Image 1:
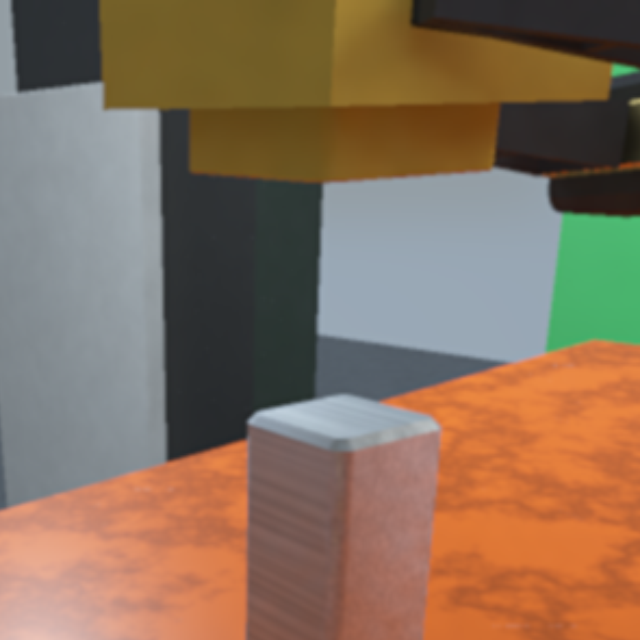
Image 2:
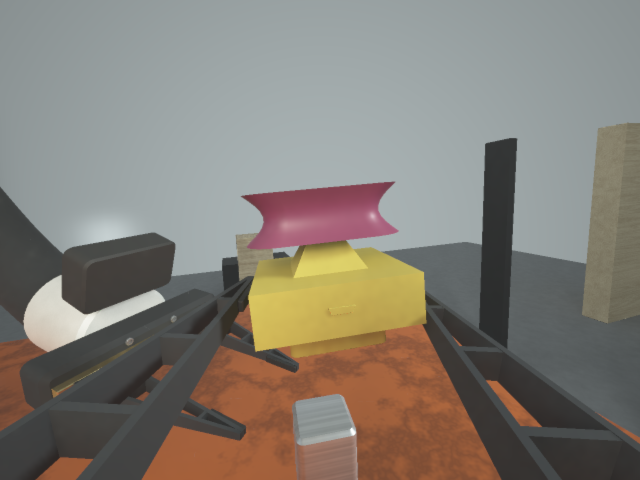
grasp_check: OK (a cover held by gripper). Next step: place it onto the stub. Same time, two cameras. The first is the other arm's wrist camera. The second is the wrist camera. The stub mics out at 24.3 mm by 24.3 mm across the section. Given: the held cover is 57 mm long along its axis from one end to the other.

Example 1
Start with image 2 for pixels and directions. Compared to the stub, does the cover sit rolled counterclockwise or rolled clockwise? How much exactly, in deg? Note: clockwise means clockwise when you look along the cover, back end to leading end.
Clockwise, 2 deg

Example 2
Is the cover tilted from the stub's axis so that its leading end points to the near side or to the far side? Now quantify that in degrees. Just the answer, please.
Near side, 1 deg

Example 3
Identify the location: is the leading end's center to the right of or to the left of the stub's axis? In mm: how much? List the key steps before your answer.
Leading end at [331, 329], stub at [321, 414]
Gap along the axis ≈ 38.3 mm
Pushed straight on, it lands at [335, 413]
Its miss has a component of 13.3 px right
Scale that way ≈ 2.34 px/mm
Offset = 13.3 / 2.34 = 5.7 mm
So: Right, 5.7 mm

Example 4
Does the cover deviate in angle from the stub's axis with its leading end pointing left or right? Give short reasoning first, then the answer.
Leading end at [331, 329]
50 mm back along its center line: [320, 207]
If it were straight, that would be at [326, 206]
The difference has a component of 6.2 px left
At about 2.59 px/mm, that's 6.2 / 2.59 = 2.4 mm
Its back end leans asin(2.4 / 50) = 3° that way, so its leading end points right
So: Right

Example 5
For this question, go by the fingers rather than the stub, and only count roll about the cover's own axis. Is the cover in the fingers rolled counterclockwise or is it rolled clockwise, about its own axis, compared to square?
Counterclockwise
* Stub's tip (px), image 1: [343, 415]
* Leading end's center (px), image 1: [335, 171]
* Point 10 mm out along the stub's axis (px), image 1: [346, 355]
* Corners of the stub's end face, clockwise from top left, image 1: [254, 412], [344, 394], [436, 417], [342, 439]
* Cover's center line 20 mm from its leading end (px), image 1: [343, 29]
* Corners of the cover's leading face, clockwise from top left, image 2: [287, 318], [360, 307], [388, 342], [291, 359]
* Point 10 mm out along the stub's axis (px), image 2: [320, 392]
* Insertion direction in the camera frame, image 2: [0.05, 0.99, 0.14]
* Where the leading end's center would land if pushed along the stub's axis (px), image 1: [325, 407]
